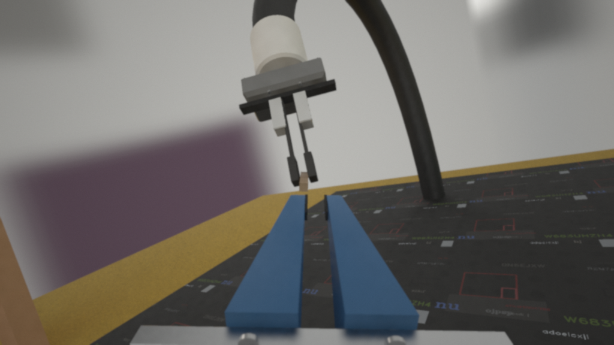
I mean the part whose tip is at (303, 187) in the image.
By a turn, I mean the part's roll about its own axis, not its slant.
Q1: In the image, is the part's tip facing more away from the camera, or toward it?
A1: Toward
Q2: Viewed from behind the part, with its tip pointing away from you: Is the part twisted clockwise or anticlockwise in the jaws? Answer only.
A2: Anticlockwise
